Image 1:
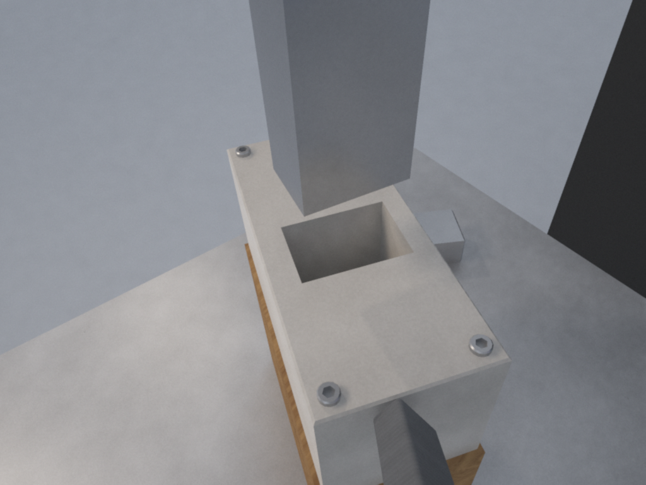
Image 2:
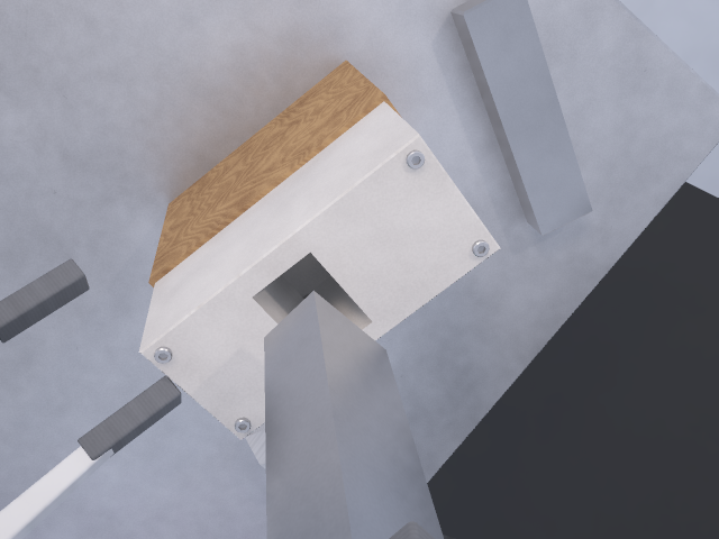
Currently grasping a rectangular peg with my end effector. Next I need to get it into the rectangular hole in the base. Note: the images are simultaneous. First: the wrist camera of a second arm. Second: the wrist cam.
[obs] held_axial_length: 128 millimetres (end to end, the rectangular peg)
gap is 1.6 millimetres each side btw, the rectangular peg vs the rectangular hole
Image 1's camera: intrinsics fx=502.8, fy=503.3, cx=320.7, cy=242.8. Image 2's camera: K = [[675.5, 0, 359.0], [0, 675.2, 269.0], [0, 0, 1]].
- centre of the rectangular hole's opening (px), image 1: [345, 239]
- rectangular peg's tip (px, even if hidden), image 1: [340, 177]
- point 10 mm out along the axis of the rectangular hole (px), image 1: [344, 214]
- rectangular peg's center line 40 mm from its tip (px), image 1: [337, 33]
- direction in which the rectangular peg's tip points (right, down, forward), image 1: [0.04, 0.67, 0.74]
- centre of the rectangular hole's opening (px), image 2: [313, 310]
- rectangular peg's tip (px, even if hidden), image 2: [325, 341]
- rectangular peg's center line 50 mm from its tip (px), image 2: [344, 455]
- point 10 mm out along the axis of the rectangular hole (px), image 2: [317, 324]
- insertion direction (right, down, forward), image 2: [-0.17, -0.41, 0.89]
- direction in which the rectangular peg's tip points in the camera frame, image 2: [-0.13, -0.44, 0.89]
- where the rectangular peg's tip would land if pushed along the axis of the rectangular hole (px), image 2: [317, 306]
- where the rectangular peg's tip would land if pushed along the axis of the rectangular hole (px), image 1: [342, 235]
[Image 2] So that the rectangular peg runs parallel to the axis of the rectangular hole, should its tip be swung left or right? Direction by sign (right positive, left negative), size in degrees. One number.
-2
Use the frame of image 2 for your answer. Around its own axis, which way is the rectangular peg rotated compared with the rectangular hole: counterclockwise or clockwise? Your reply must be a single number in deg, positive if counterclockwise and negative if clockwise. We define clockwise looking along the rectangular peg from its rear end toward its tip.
8
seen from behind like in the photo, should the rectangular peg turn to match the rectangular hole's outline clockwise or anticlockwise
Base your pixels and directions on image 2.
clockwise
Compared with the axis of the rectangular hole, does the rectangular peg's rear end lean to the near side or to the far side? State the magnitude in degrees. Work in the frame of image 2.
far side, 1°
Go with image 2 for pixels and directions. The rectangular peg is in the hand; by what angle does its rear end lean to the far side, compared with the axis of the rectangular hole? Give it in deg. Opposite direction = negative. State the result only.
1
